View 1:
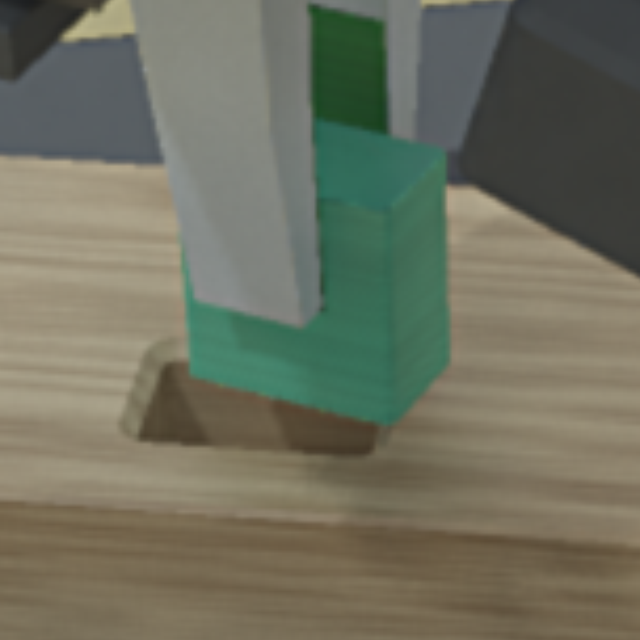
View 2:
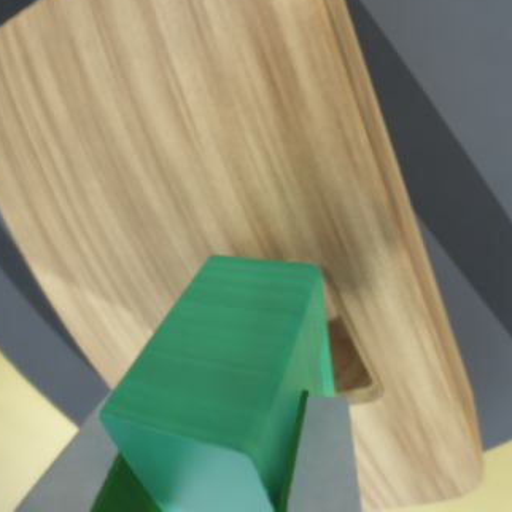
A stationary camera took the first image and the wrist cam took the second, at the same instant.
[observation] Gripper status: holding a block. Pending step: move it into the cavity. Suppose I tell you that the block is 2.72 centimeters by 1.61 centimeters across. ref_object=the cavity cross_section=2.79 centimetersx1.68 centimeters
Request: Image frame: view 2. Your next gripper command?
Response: Tilt the block's back end 4 degrees right and 3 degrees closer to the camera, pivoting on its leading end. Roll it 17 degrees counterclockwise, as seen from its back end. Move the block 3.9 mm right and 5.8 mm farther from the camera. Then guide it straight in.
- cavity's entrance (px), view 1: (264, 395)
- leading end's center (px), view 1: (320, 367)
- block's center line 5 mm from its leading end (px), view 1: (319, 331)
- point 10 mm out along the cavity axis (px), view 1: (259, 327)
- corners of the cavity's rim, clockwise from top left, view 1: (163, 345), (393, 361), (369, 447), (132, 431)
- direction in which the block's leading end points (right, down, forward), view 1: [-0.04, 0.83, 0.56]
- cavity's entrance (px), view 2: (298, 347)
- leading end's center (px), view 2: (274, 335)
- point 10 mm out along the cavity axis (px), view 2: (286, 392)
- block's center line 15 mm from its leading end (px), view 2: (242, 413)
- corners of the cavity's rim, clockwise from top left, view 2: (214, 288), (313, 267), (375, 394), (287, 407)
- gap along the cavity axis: 4.8 mm
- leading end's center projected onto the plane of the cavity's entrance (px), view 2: (281, 314)
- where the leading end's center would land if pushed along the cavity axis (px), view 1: (323, 400)
